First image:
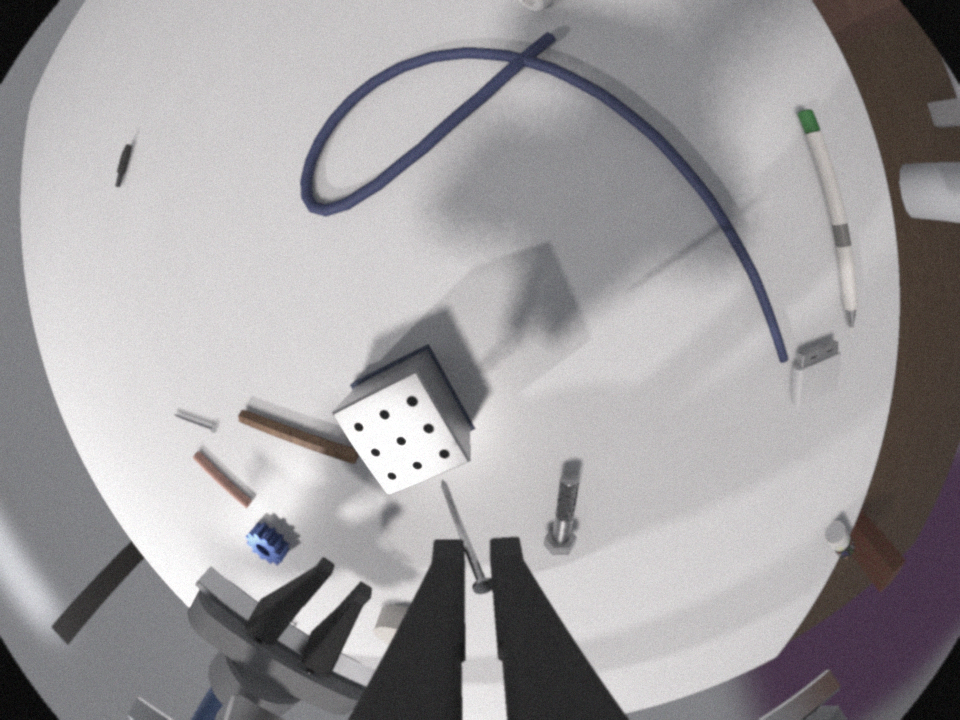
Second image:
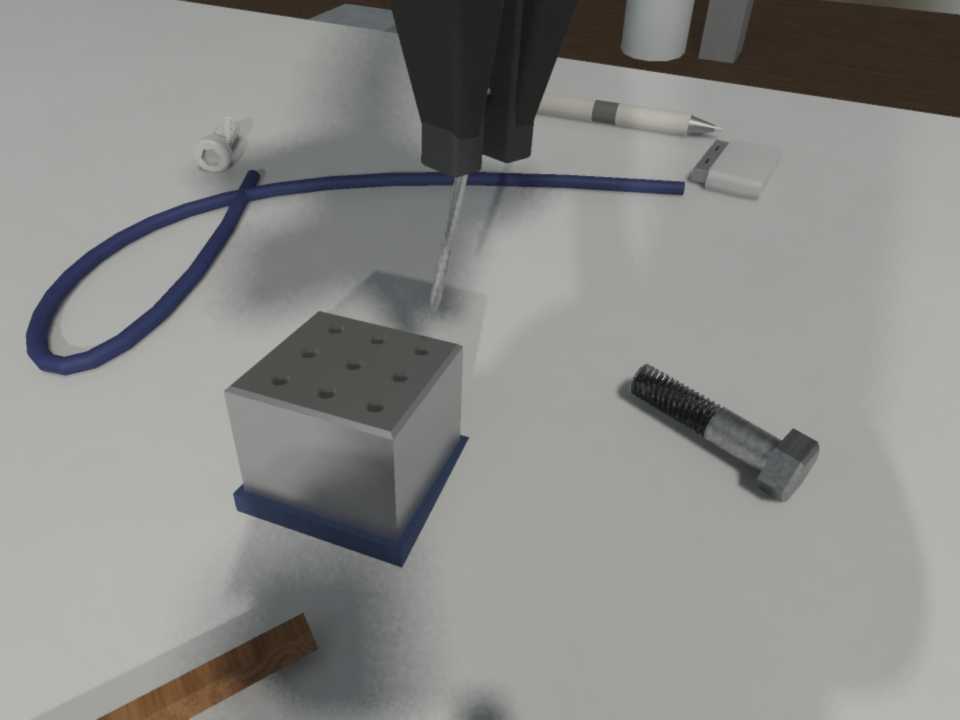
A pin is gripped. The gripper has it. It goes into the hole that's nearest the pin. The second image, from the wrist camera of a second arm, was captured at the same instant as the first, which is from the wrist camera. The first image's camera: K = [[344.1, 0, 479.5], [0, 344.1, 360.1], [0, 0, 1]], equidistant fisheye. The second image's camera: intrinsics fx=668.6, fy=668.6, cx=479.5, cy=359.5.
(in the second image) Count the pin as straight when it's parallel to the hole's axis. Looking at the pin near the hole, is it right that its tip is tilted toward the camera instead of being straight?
Yes

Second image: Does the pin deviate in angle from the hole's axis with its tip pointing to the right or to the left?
Left

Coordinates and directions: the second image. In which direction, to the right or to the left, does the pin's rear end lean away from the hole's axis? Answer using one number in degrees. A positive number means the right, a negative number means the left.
11

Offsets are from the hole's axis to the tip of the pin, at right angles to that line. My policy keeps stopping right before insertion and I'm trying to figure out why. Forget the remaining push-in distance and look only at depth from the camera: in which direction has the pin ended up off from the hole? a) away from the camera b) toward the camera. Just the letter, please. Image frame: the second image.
b

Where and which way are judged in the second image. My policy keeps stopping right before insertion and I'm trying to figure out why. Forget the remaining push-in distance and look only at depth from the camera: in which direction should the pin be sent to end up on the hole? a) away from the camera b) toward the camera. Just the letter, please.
a
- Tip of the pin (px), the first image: (442,479)
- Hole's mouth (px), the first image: (444,454)
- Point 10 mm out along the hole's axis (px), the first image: (442,468)
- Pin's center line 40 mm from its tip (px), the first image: (473,560)
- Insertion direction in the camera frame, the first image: [-0.03, -0.25, 0.97]
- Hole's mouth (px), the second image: (421,350)
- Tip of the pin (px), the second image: (431,316)
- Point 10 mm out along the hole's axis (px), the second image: (421,314)
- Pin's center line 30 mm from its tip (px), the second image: (459,185)
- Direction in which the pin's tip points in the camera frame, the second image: [-0.22, 0.89, 0.39]
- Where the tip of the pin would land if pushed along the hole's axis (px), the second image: (431,357)
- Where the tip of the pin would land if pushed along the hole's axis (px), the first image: (444,463)

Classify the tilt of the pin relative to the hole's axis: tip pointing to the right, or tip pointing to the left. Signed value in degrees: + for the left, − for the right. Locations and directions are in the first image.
15

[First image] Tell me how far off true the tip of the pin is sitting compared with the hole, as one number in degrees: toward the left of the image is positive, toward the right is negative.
15°
